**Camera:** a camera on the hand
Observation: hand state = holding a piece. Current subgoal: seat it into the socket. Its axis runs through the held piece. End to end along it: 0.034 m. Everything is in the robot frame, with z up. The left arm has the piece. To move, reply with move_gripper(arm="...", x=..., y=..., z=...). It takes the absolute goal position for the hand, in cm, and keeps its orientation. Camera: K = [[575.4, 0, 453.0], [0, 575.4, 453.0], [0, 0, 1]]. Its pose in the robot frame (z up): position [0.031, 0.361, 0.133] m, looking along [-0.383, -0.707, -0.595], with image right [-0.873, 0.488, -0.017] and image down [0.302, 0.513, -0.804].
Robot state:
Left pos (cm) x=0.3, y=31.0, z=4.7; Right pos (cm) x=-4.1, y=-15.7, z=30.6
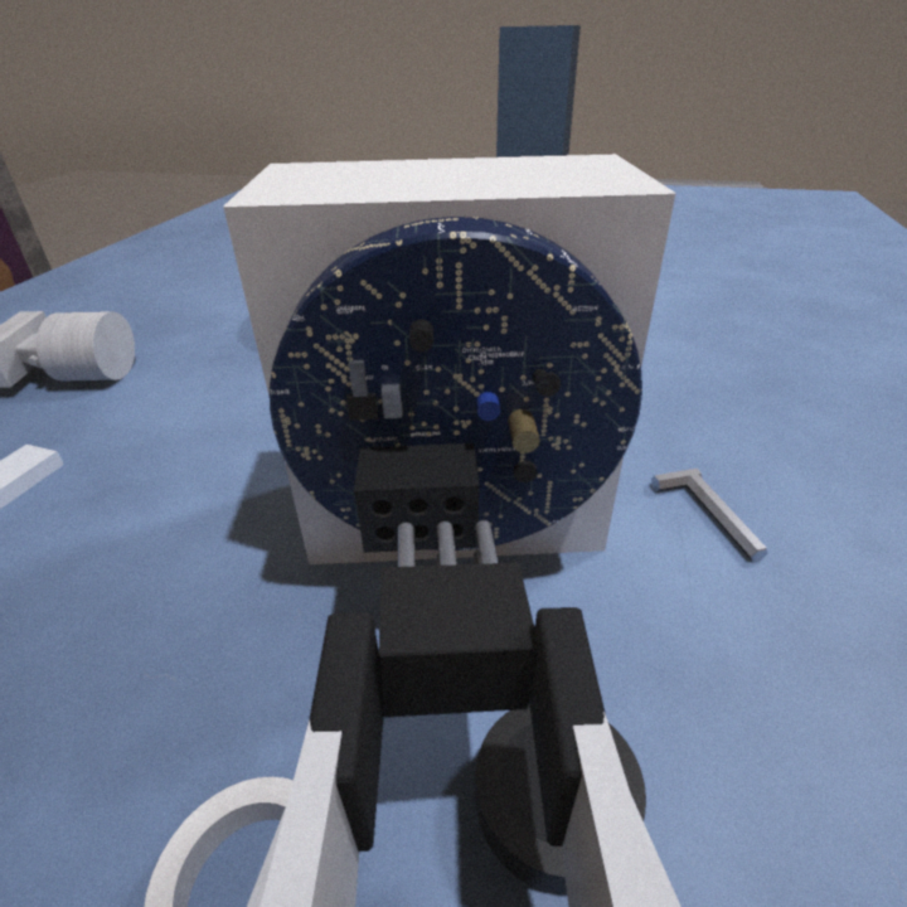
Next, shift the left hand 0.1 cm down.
move_gripper(arm="left", x=0.3, y=31.0, z=4.6)
